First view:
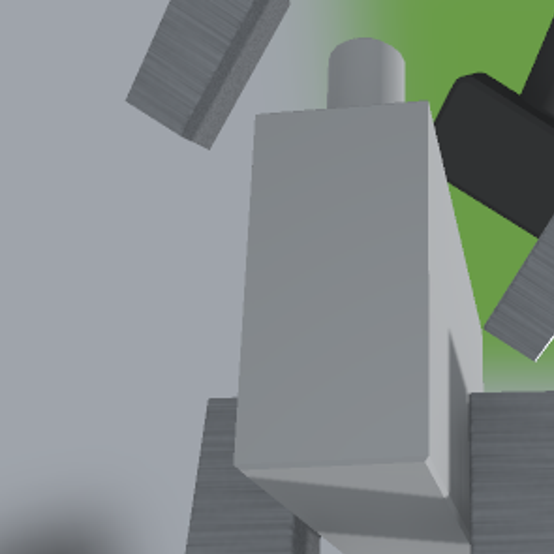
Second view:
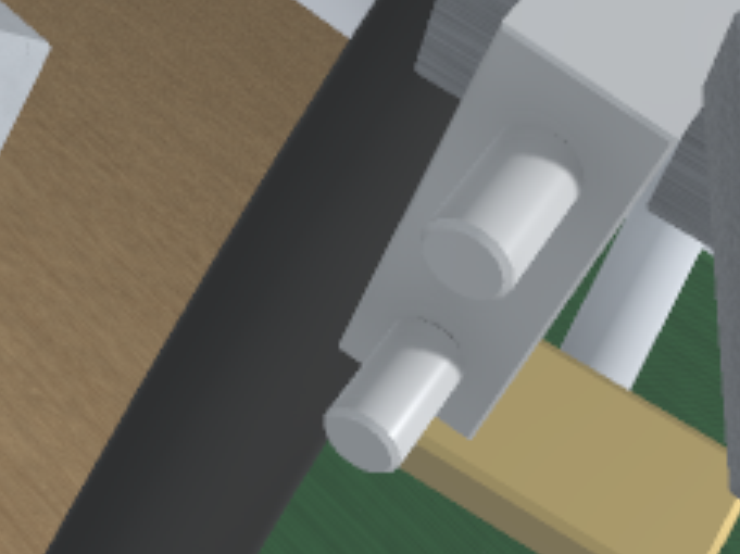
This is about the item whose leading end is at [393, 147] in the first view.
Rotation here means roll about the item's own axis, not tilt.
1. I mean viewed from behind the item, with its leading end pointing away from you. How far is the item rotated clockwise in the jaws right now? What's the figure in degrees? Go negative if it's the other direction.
-5
